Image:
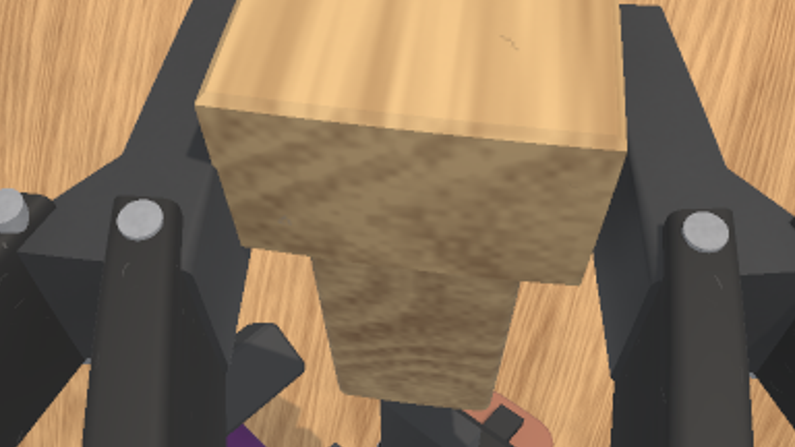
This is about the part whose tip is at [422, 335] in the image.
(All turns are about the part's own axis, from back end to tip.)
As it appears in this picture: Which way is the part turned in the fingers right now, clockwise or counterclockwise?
Clockwise
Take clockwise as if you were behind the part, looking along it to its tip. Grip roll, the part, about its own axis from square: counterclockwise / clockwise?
Clockwise
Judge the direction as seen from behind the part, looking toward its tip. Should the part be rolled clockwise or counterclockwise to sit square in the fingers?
Counterclockwise
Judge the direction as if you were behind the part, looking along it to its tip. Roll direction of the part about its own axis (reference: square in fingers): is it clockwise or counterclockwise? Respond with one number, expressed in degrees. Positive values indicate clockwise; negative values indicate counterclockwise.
+6
